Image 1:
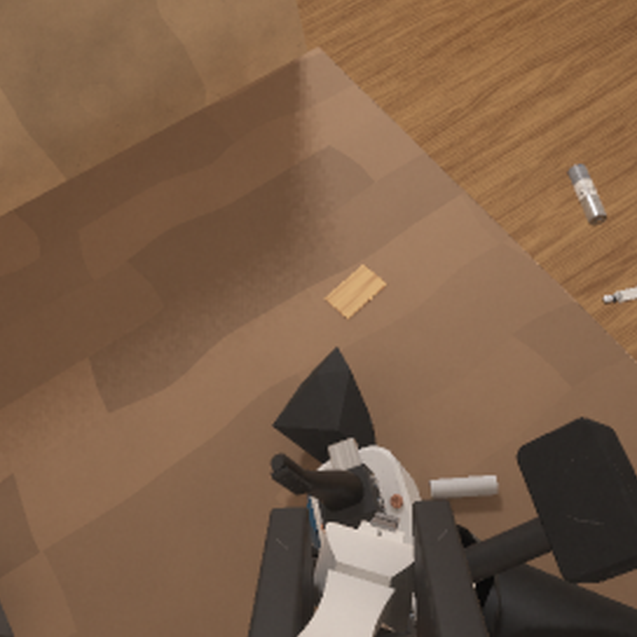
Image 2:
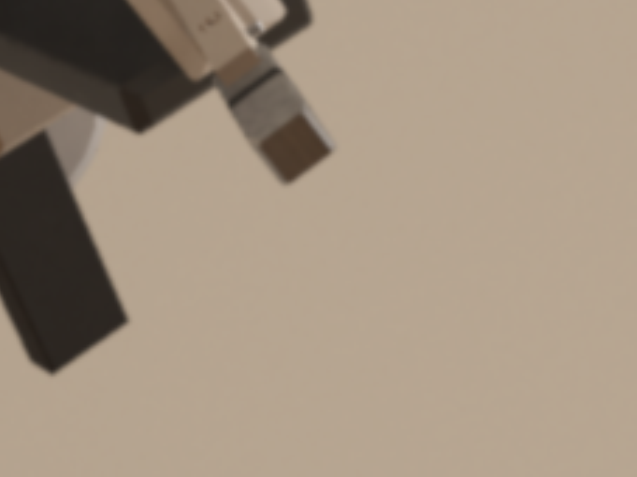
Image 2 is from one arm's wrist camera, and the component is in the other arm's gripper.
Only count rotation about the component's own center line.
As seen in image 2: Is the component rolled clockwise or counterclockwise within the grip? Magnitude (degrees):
counterclockwise, 17 degrees
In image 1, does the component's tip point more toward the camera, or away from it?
away
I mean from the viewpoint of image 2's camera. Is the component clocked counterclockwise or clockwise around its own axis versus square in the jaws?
counterclockwise
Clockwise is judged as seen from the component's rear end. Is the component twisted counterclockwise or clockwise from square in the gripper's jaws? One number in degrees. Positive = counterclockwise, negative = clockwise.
-17
